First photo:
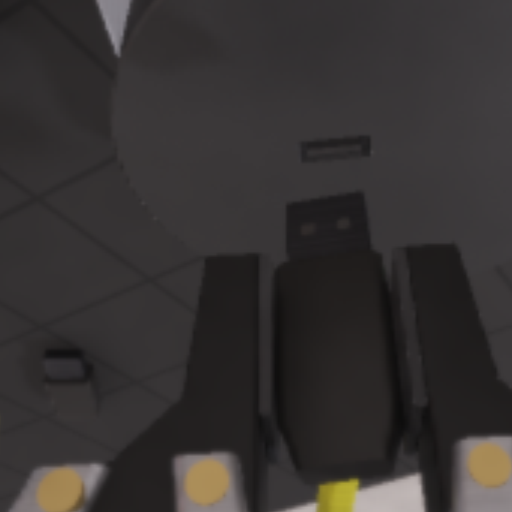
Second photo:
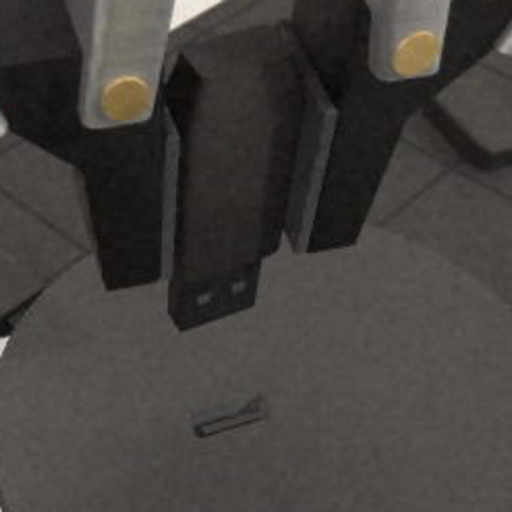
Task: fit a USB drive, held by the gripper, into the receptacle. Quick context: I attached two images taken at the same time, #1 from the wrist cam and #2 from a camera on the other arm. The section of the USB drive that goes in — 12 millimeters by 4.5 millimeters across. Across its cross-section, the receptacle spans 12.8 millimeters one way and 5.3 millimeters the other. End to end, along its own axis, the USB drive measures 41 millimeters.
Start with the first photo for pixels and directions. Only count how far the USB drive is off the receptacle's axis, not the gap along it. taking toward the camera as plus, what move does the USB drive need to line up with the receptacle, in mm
-6.1 mm
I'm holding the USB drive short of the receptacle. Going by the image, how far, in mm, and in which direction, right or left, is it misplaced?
1.9 mm, left
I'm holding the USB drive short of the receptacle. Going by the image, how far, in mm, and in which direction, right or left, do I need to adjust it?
1.9 mm, right
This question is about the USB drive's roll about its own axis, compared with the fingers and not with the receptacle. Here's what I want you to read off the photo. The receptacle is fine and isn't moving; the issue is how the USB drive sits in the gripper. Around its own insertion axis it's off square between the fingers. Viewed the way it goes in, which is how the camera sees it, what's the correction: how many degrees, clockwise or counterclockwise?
10 degrees clockwise
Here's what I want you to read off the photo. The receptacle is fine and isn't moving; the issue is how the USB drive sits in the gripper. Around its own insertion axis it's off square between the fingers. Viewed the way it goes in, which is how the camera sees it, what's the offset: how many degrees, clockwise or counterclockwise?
10 degrees counterclockwise
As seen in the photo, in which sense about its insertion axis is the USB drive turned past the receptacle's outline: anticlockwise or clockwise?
anticlockwise
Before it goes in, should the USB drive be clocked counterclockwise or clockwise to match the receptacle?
clockwise
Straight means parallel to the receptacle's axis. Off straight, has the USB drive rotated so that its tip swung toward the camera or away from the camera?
Toward the camera
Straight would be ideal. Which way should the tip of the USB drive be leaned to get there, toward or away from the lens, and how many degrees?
Away from the lens, 3°
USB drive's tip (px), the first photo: [326, 205]
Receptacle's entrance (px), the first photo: [334, 149]
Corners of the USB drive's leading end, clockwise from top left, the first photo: [284, 202], [362, 189], [367, 207], [291, 220]
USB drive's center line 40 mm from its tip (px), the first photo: [345, 465]
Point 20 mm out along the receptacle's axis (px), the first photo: [341, 239]
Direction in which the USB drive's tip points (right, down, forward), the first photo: [-0.06, -0.76, 0.64]
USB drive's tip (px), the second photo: [210, 309]
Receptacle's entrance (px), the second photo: [229, 414]
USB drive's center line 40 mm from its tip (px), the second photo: [236, 57]
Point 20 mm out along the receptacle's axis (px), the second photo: [239, 327]
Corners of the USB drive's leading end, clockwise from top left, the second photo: [166, 311], [240, 285], [255, 307], [180, 334]
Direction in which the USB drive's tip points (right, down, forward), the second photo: [-0.01, 0.52, 0.85]
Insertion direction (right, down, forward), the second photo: [0.00, 0.56, 0.83]
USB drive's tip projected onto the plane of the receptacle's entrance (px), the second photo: [205, 388]
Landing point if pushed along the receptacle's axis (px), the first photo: [321, 124]
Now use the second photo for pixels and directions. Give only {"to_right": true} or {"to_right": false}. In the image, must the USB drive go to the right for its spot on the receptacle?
{"to_right": true}
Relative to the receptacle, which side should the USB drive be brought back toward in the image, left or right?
Right
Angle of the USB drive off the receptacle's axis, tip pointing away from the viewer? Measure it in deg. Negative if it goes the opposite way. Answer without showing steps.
2
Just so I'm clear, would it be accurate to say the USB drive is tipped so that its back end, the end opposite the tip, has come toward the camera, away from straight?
Yes
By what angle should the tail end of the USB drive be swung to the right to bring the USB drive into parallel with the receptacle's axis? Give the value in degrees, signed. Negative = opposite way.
-1
